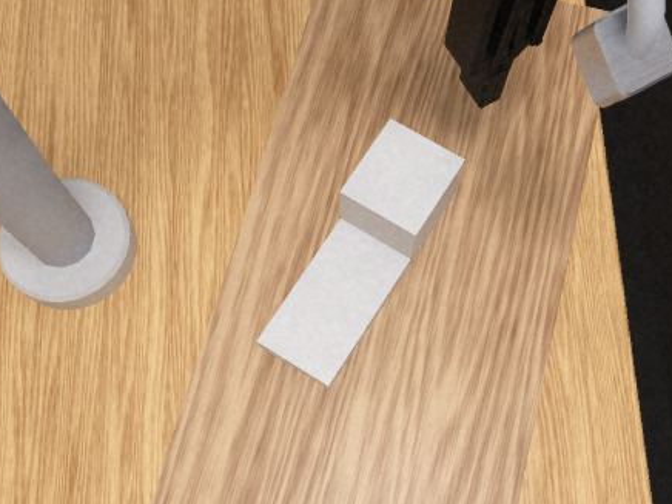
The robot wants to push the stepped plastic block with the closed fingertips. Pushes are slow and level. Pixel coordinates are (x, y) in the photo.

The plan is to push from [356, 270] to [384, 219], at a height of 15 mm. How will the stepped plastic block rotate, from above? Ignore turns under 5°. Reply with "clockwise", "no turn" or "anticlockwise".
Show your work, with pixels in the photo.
In the photo, it goes mostly up.
The center of mass is at [381, 225].
The push's line passes through the center of mass.
Pushing up, through the center of mass, slides it with almost no turn.
Answer: no turn
